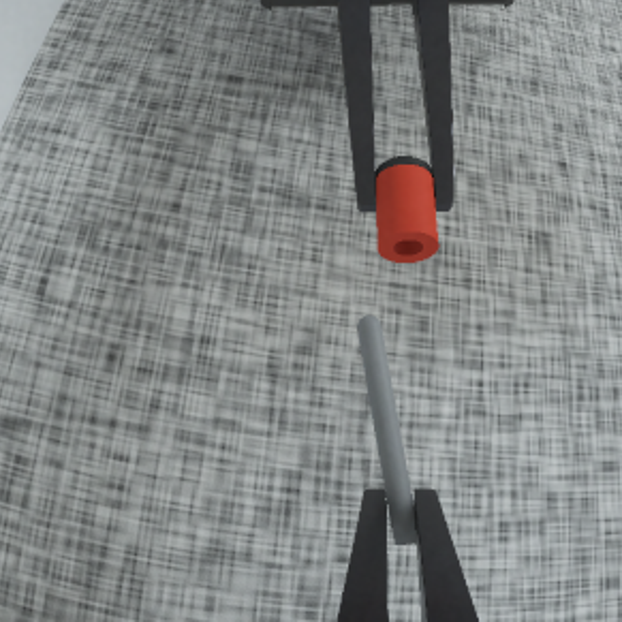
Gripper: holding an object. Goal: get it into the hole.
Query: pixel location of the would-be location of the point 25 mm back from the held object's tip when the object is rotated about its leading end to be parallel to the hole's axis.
(369, 415)
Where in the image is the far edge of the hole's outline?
(408, 255)
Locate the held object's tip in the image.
(367, 315)
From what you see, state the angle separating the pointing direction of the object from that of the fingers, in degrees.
60°
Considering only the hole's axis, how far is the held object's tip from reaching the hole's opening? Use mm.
19.0 mm
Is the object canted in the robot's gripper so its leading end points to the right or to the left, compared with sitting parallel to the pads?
Left
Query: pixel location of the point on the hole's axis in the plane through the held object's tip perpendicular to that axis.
(412, 315)
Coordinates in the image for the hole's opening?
(408, 247)
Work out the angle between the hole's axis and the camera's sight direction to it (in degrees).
59°
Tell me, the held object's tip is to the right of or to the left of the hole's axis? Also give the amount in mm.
Left, 10.6 mm
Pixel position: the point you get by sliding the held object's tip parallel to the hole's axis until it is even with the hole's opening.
(366, 248)
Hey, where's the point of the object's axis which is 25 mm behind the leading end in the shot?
(385, 418)
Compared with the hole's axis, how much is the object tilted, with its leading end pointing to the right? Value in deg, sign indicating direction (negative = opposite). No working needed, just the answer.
-8
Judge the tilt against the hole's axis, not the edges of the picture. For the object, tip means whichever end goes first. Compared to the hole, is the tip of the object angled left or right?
Left.
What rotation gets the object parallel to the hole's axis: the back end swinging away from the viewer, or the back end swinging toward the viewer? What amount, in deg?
Toward, 14°
